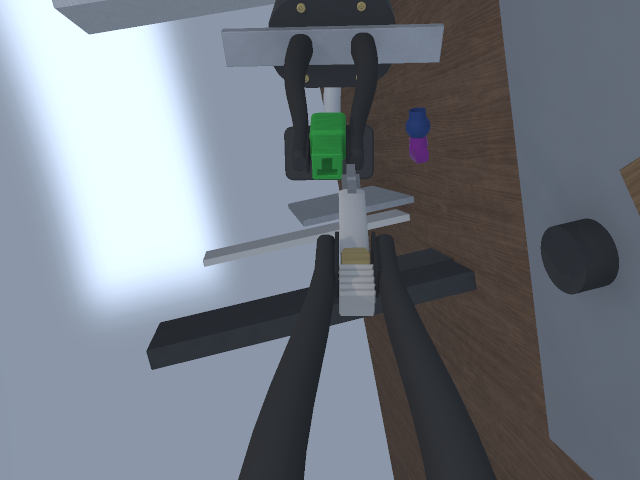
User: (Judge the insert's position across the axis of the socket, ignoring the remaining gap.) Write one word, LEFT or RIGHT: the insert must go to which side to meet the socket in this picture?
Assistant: LEFT
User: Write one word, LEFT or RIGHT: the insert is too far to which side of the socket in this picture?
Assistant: RIGHT
